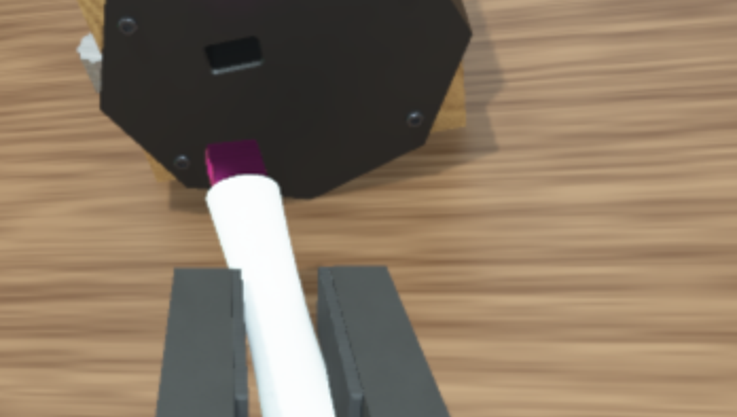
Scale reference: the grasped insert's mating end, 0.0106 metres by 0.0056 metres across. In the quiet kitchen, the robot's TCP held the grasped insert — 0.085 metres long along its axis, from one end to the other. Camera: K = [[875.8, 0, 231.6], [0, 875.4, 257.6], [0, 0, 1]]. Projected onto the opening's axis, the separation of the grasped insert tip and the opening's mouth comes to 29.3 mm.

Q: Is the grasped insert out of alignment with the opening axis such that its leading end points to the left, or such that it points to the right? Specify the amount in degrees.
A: left, 9°
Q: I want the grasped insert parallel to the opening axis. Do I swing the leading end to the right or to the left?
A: right
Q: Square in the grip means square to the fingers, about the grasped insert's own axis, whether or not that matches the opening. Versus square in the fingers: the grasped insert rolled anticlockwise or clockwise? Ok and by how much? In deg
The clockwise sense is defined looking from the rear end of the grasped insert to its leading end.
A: anticlockwise, 1°
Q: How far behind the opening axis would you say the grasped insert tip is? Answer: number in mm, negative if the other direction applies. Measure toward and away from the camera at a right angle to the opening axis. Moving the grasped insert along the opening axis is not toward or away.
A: +2
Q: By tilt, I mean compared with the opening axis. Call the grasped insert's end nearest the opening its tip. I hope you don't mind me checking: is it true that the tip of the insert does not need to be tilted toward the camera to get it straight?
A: No
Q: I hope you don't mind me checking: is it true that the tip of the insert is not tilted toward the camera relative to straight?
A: Yes
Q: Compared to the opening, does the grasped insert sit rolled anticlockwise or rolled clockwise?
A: clockwise
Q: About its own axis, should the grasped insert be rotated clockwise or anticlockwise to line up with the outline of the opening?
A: anticlockwise
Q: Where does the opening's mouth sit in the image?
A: x=233, y=55
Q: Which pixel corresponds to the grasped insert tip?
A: x=231, y=151
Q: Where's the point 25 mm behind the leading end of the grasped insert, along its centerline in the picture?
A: x=252, y=229
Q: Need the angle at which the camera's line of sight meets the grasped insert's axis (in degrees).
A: 37°
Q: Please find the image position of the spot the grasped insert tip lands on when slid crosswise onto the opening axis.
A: x=235, y=144
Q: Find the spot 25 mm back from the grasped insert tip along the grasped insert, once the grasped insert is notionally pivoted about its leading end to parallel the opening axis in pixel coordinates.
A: x=232, y=243
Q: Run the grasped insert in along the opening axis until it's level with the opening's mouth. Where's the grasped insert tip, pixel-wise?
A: x=230, y=63
